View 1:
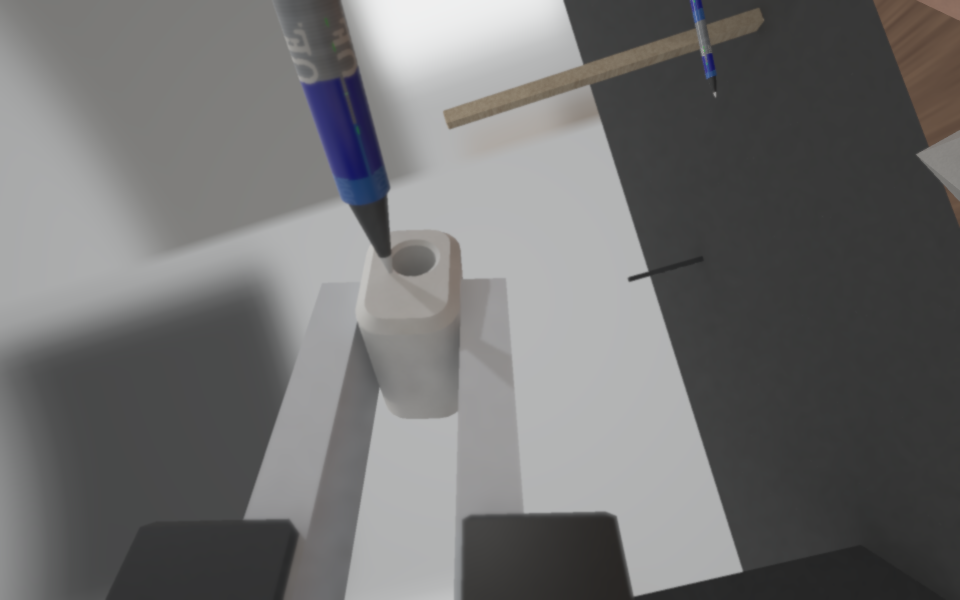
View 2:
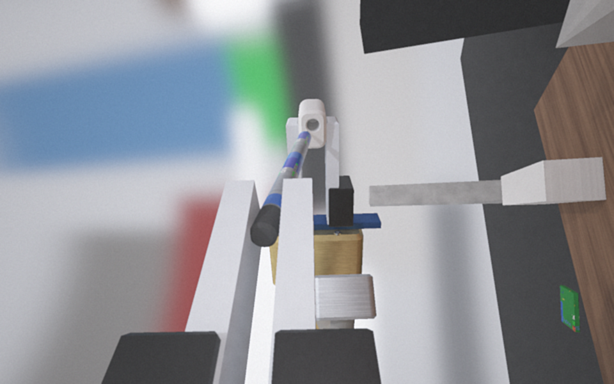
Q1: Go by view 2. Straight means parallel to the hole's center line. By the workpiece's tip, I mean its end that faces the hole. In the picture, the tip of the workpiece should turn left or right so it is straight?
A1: left
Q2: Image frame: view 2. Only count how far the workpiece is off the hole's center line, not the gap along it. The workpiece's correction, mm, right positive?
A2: 3.8 mm
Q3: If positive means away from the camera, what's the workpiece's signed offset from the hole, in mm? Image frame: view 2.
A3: +4.1 mm
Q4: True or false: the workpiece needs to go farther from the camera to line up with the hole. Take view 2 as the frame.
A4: False
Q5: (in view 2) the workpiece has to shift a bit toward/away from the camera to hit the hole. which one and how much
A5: toward, 4.1 mm
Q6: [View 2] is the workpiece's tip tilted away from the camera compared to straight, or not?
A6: yes
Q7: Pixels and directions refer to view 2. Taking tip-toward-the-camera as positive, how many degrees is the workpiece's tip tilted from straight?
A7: -6 degrees
